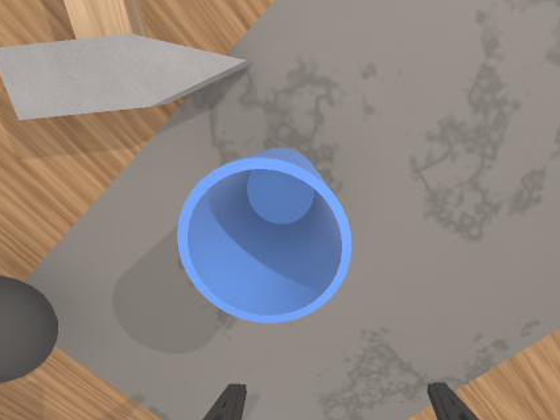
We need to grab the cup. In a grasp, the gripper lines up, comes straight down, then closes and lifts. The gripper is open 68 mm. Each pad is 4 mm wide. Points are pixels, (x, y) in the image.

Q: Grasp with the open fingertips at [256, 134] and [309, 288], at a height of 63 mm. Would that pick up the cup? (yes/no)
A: yes
